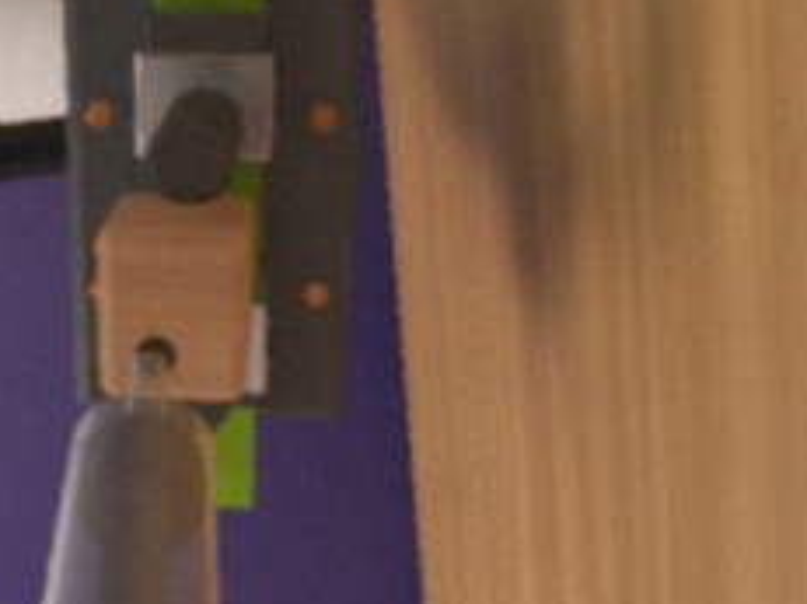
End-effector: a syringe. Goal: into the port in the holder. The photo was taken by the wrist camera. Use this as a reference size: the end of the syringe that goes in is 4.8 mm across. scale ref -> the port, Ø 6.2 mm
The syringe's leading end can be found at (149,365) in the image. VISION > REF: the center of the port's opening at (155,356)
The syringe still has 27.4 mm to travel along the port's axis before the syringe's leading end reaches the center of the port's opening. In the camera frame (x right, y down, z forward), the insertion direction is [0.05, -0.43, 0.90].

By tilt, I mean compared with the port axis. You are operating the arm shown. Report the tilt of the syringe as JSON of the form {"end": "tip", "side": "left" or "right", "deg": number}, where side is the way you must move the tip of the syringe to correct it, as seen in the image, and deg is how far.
{"end": "tip", "side": "right", "deg": 5}
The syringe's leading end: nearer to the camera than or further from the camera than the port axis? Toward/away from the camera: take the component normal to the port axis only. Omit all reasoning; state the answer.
nearer
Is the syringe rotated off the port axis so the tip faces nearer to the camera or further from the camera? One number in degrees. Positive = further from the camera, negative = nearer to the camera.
-3
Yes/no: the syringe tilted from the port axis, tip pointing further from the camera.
no
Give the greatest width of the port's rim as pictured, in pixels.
43 px
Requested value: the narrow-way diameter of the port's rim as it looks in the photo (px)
40 px
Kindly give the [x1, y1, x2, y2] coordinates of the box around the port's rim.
[134, 336, 177, 376]
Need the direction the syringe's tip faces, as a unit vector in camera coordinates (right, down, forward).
[-0.02, -0.49, 0.87]
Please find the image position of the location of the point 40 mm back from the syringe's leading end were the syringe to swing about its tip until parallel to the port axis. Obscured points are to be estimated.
(107,502)
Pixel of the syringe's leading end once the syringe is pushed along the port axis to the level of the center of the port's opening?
(168,302)
